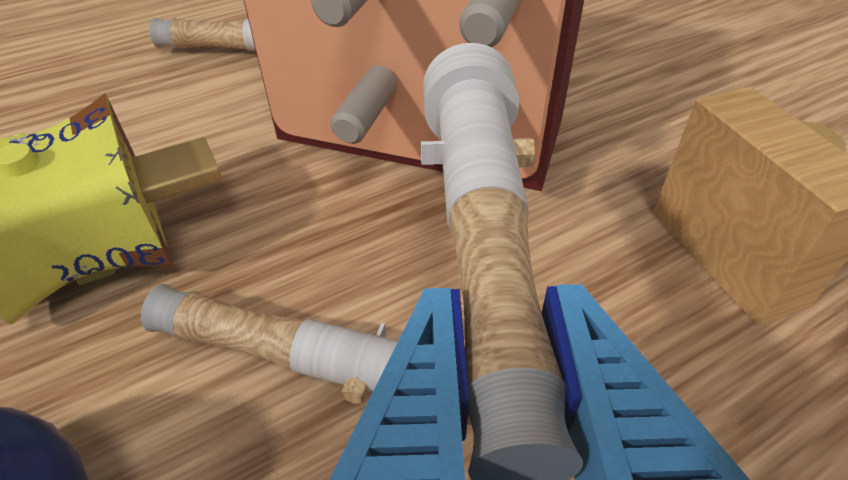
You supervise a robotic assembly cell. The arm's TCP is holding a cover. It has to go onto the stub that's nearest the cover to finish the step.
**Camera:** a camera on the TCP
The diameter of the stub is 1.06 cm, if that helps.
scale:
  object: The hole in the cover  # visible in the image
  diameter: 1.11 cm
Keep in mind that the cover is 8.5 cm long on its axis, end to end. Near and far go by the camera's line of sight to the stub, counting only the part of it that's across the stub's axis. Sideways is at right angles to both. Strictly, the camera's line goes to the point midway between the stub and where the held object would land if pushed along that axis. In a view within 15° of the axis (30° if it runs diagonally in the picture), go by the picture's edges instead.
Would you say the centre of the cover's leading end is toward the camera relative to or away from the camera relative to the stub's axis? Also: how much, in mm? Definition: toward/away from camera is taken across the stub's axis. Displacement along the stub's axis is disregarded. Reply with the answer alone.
Away, 5.1 mm

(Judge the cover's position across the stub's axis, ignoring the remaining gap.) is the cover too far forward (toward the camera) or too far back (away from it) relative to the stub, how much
too far back, 5.1 mm

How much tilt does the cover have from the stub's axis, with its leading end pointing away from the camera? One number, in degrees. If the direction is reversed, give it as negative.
9

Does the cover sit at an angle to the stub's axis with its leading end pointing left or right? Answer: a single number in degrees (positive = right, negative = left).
-18

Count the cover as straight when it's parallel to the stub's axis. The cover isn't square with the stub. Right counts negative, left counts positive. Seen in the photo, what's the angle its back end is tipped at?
-18°

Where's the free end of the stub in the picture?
[480, 29]

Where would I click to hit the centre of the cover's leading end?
[468, 84]

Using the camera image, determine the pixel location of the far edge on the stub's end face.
[472, 43]

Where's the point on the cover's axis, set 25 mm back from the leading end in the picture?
[478, 154]

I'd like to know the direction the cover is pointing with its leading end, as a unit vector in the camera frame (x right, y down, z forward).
[-0.03, -0.71, 0.70]

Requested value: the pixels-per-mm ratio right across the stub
4.4

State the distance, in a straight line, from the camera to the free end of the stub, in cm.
14.0 cm

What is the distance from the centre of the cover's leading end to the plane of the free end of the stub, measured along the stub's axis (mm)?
13.6 mm

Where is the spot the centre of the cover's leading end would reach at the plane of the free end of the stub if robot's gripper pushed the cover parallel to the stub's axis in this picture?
[483, 55]

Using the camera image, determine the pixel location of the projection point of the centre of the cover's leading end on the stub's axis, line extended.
[464, 58]
